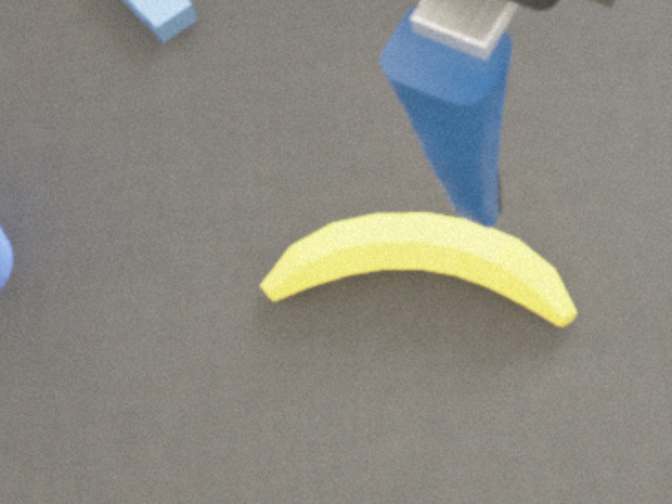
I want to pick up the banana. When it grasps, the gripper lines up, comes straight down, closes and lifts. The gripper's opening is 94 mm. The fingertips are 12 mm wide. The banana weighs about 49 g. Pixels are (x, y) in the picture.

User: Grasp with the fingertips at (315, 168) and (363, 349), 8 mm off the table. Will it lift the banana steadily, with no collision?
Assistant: Yes
